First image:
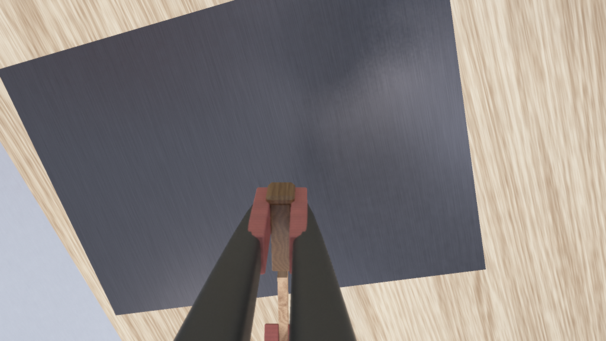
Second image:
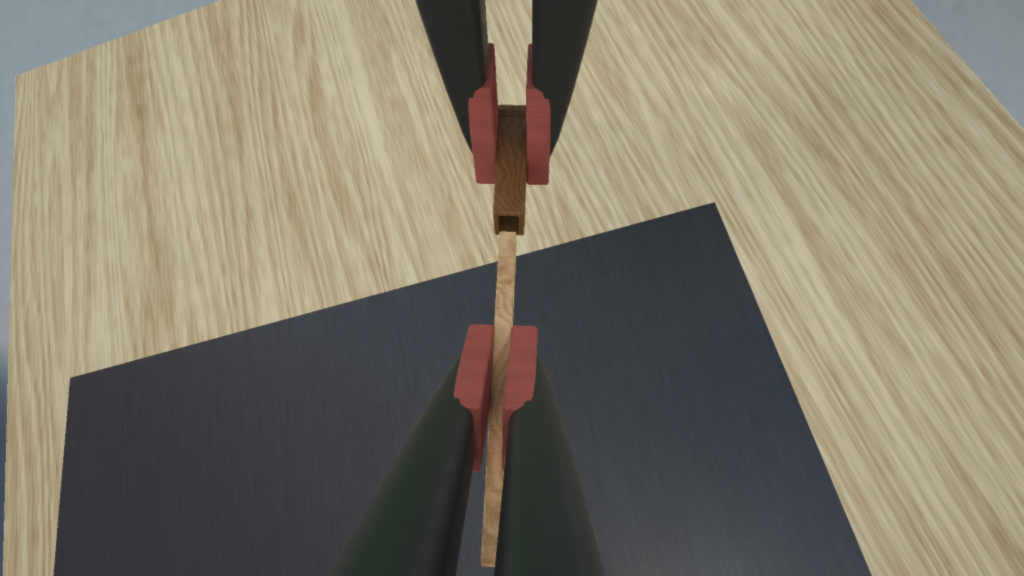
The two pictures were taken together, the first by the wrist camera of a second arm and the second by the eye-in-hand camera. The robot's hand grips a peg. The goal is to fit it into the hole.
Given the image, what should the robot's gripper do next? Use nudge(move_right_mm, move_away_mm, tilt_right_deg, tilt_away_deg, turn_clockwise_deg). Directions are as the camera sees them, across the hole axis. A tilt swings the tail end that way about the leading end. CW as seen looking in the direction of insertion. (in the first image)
nudge(0.0, 0.0, 0, 0, 0)
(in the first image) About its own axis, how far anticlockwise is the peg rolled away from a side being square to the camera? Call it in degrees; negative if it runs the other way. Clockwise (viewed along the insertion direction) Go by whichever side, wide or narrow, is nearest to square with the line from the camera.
3.2
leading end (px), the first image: (282,271)
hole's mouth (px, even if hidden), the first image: (282,263)
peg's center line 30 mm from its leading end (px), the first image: (283,325)
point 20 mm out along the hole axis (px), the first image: (283,300)
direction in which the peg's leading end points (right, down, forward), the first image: [0.00, -0.92, -0.38]
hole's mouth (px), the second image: (508,224)
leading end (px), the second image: (508,239)
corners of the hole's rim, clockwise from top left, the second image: (498,215), (518,216), (519,233), (499,233)
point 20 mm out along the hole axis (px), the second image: (505,292)
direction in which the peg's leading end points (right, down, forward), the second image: [0.04, -0.90, 0.43]
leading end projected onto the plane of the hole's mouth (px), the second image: (508,224)
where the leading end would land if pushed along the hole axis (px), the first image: (282,263)
